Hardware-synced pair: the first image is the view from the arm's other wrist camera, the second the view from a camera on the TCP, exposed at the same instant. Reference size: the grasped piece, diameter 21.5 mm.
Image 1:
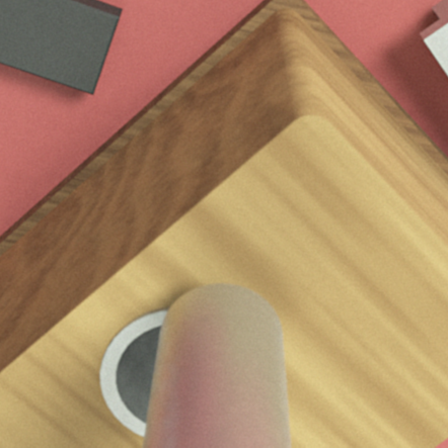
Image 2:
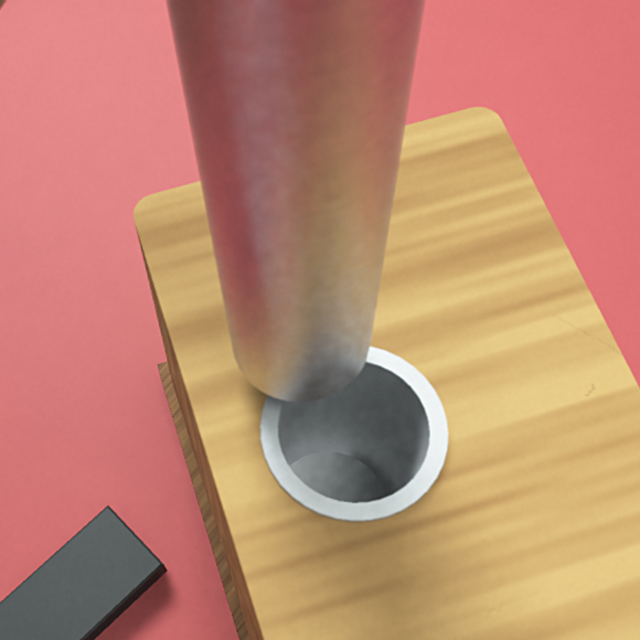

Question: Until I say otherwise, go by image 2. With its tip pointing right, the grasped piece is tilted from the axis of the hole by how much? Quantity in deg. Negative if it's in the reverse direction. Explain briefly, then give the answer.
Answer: Tip at [300, 342]
50 mm back along its center line: [297, 127]
If it were straight, that would be at [324, 128]
The difference has a component of 27.3 px left
At about 9.79 px/mm, that's 27.3 / 9.79 = 2.8 mm
Its back end leans asin(2.8 / 50) = 3° that way, so its tip points right
Final answer: 3
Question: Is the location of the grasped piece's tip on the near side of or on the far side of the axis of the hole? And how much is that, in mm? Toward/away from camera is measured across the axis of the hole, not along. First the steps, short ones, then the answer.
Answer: Image 2: tip at [300, 342], hole at [353, 429]
Image 1: tip at [221, 334], hole at [180, 378]
Let g be the gap along the axis, d the offset away from image 2's camera, and s the offset to the right in image 2
s ≈ -10.9 mm
In image 2 it looks 10.6 mm out along the axis: 0.36 g + 0.93 d + 0.11 s = 10.6
In image 1 it looks -8.0 mm out along the axis: 0.56 g - 0.24 d + 0.79 s = -8.0
Solving: g = 5.6 mm, d = 10.5 mm
Final answer: 10.5 mm to the far side
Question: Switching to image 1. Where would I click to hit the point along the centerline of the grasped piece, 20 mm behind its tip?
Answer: [219, 395]
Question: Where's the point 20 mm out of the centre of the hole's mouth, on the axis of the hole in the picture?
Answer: [176, 446]
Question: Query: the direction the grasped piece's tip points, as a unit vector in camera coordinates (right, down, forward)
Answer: [-0.04, -0.32, 0.95]
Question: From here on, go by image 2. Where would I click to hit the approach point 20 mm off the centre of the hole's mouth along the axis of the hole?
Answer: [369, 379]
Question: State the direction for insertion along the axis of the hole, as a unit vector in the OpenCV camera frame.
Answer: [0.02, 0.35, 0.94]
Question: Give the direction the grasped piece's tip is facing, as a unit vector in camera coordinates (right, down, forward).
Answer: [0.08, 0.35, 0.93]
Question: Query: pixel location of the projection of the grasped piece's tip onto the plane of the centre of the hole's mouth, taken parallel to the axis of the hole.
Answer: [298, 357]
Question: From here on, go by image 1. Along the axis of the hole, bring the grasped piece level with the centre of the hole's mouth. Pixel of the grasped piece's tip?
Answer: [221, 317]
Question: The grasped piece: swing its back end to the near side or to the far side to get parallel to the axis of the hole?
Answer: Far side
